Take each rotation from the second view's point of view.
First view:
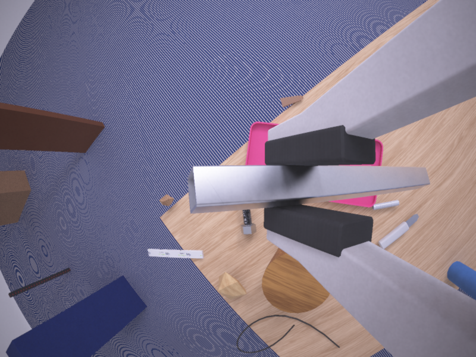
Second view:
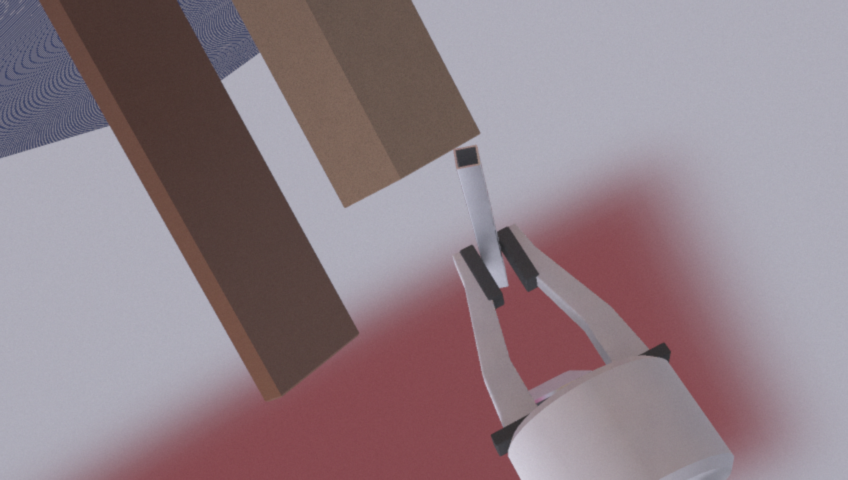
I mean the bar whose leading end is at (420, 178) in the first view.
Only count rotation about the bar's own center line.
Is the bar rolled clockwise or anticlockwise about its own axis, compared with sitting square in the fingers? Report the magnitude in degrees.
clockwise, 19°
